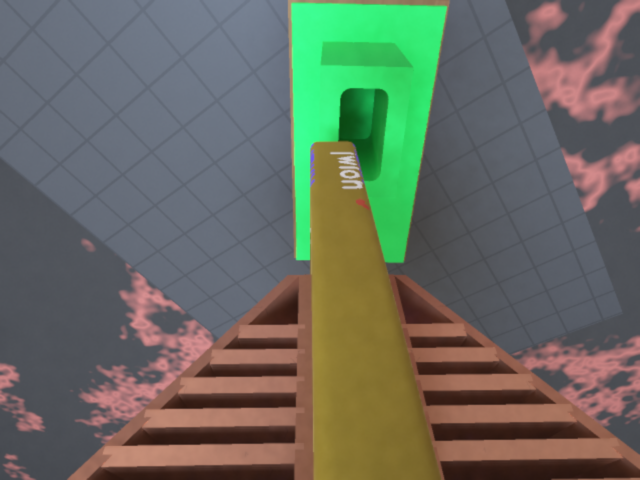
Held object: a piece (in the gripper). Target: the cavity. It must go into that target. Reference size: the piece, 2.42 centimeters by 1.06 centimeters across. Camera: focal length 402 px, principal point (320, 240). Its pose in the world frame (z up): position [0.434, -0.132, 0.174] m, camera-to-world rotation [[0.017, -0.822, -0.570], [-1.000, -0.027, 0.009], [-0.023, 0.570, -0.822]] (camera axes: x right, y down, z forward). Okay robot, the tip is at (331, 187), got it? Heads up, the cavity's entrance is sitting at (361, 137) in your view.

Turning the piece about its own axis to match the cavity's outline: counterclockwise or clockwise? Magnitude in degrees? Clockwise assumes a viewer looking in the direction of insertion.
0.0 degrees

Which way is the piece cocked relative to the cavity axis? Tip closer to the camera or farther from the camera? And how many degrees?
0.0 degrees

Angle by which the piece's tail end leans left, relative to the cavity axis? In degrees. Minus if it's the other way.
-2.8

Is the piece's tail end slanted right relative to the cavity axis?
yes

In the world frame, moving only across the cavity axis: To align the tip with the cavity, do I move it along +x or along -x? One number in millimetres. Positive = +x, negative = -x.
+6.8

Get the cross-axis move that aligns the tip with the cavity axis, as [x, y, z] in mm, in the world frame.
[6.8, -8.0, 0.0]

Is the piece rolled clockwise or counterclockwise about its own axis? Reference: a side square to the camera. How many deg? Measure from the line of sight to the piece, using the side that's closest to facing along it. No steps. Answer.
clockwise, 7.3 degrees

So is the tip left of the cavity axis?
yes

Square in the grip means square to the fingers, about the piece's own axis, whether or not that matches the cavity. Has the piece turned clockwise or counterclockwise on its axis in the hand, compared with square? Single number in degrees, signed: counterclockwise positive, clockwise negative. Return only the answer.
0.0

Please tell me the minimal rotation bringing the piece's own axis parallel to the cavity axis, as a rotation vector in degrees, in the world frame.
[-3, 0, 0]

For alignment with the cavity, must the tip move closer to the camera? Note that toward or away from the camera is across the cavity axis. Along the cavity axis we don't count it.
yes

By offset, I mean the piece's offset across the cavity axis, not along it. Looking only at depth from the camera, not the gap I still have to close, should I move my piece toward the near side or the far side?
Toward the near side.

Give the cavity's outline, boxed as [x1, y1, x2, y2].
[336, 87, 390, 181]

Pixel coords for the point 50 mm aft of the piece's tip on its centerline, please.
(347, 343)

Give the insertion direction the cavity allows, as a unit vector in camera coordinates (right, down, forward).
[0.02, -0.57, 0.82]

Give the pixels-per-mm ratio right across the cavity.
3.7

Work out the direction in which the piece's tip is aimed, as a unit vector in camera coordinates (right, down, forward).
[-0.03, -0.57, 0.82]

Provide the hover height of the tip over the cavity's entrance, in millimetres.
16.7 mm

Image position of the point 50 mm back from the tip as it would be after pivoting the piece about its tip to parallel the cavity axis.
(331, 344)

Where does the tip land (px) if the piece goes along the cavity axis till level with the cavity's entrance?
(331, 160)

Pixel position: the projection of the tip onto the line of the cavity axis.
(365, 162)

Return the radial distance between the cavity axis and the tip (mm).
10.5 mm
